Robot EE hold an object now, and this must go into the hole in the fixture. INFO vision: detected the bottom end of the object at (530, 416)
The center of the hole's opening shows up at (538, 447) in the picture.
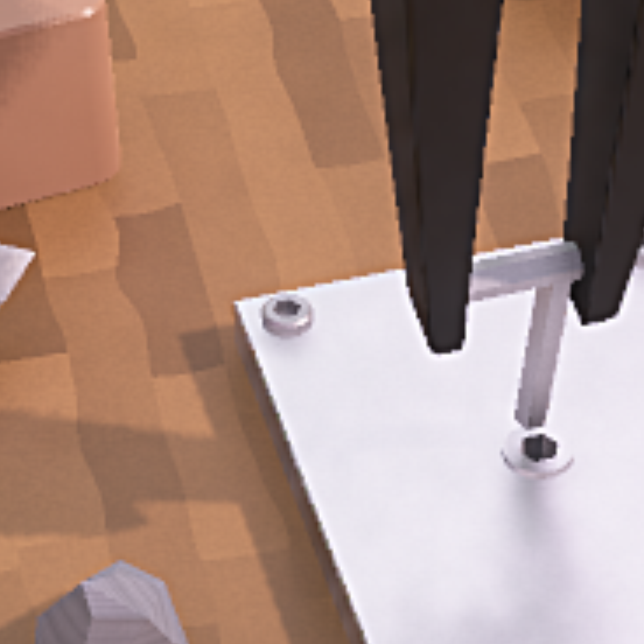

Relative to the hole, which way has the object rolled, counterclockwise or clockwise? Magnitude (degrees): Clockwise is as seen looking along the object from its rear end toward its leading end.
Hard to tell from this view: somewhere between 23° clockwise and 10° counterclockwise. A closer look or another angle would help.

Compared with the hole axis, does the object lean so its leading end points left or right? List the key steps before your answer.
Leading end at (530, 416)
30 mm back along its center line: (555, 279)
If it were straight, that would be at (535, 218)
The difference has a component of 21.1 px right
At about 9.14 px/mm, that's 21.1 / 9.14 = 2.3 mm
Its rear end leans asin(2.3 / 30) = 4° that way, so its leading end points left
Answer: left

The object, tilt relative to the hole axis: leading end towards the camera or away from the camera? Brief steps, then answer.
If it were straight, the object would be seen about 47° from end-on
It's seen about 30° from end-on
Its rear end leans 47 - 30 = 17° towards the camera, so its leading end points away from the camera
Answer: away

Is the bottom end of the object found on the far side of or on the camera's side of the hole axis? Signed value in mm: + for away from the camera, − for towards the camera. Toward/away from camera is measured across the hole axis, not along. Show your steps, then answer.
Leading end at (530, 416), hole at (538, 447)
Gap along the axis ≈ 2.0 mm
Pushed straight in, it lands at (530, 428)
Its miss has a component of 19.2 px away from the camera
Scale that way ≈ 5.89 px/mm
Offset = 19.2 / 5.89 = 3.3 mm
Answer: 3.3
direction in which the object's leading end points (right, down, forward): [-0.10, 0.45, 0.89]
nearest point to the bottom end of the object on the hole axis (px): (539, 435)
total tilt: 17°
